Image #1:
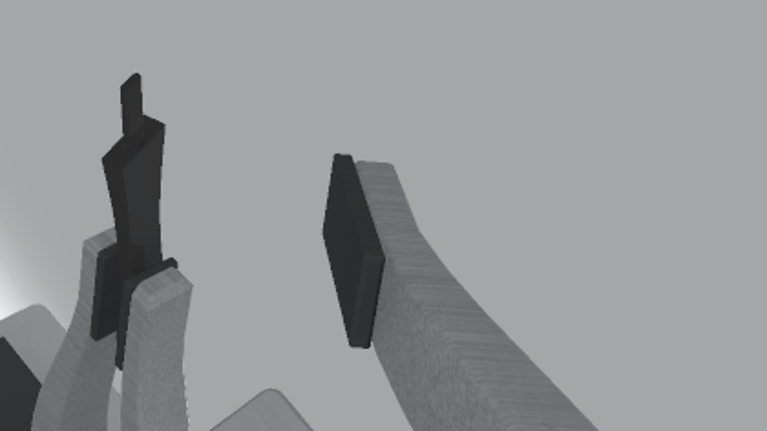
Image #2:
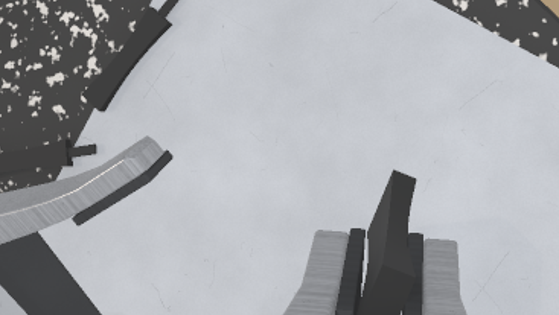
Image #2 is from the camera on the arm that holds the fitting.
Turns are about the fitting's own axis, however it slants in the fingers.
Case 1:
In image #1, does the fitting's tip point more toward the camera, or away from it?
toward

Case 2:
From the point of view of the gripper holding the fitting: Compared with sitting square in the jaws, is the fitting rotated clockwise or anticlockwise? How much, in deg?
clockwise, 18 degrees

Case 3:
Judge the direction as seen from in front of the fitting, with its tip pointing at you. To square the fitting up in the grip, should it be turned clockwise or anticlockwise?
clockwise
